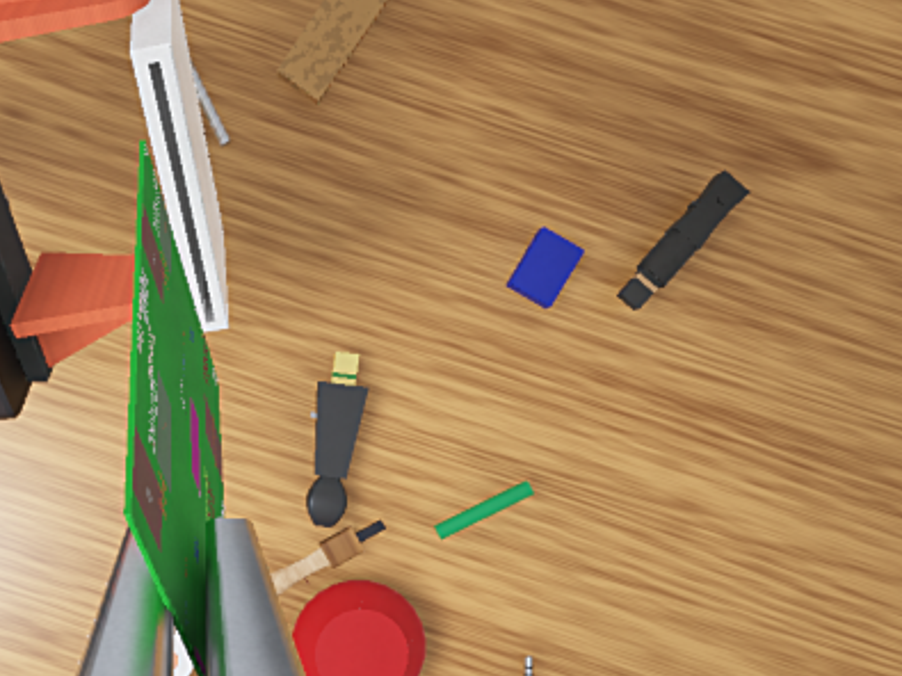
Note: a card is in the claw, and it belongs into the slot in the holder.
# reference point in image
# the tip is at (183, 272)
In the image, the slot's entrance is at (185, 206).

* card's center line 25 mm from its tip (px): (184, 356)
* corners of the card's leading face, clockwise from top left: (142, 147), (147, 146), (216, 374), (212, 375)
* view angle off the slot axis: 30 degrees
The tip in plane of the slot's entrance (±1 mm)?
no
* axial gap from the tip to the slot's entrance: 11.8 mm
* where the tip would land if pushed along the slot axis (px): (182, 237)
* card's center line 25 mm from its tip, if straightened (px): (184, 355)
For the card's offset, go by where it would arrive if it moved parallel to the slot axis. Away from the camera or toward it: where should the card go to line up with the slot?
Toward it
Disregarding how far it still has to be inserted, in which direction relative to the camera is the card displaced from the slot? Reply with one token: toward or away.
away
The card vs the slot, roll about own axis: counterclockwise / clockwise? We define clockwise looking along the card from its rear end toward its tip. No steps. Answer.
counterclockwise
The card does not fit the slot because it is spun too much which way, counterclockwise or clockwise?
counterclockwise
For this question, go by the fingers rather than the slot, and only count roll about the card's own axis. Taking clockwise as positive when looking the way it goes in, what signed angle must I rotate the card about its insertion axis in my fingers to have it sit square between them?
15°
